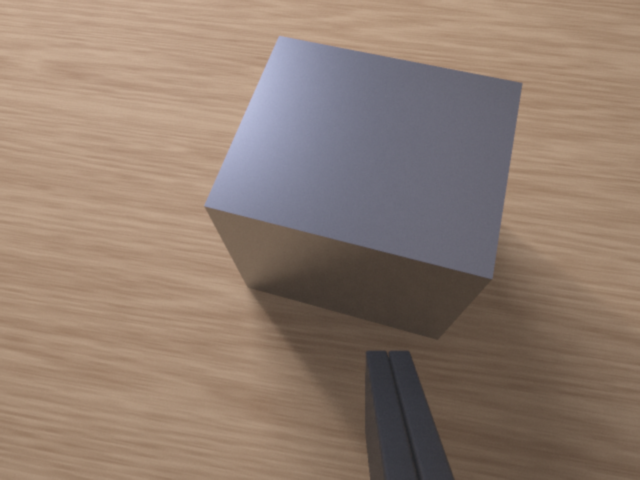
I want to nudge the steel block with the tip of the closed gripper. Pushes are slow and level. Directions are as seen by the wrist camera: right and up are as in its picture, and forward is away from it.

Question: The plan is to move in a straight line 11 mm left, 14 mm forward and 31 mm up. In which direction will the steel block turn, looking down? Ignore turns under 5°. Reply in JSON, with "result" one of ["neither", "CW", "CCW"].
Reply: {"result": "CW"}

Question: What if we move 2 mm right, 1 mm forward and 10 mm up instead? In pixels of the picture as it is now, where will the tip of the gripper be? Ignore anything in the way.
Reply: (396, 337)
